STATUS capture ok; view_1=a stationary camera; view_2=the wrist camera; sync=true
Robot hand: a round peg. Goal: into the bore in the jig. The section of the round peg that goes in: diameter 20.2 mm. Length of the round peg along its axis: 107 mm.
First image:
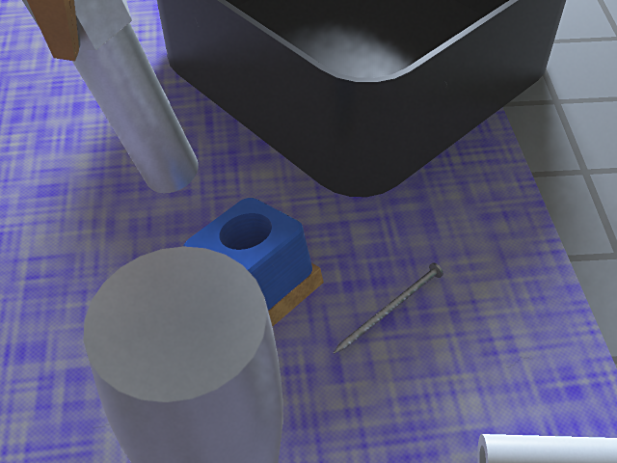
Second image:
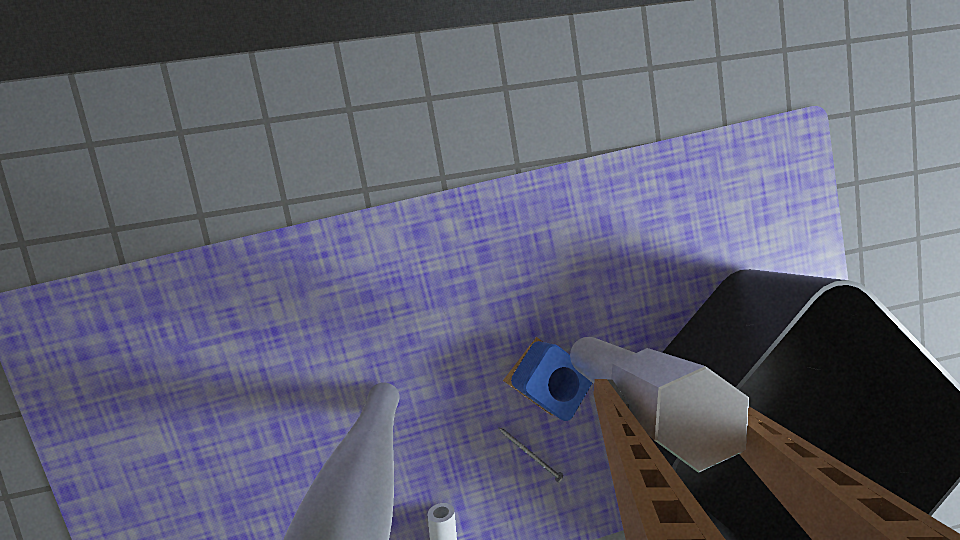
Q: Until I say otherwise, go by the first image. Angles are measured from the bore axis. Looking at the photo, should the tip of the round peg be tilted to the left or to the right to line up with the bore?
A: To the left.
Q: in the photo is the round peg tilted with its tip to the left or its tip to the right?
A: right
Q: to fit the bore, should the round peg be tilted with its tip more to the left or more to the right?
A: left
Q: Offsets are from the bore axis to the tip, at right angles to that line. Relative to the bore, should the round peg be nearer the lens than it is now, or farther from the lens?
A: Nearer
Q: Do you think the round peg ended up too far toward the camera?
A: No
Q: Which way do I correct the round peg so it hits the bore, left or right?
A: right
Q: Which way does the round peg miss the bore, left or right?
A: left
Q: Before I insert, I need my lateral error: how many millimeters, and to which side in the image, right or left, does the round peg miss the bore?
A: 18.7 mm, left
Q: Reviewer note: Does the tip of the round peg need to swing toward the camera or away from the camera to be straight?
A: The tip needs to swing 14° toward the camera.
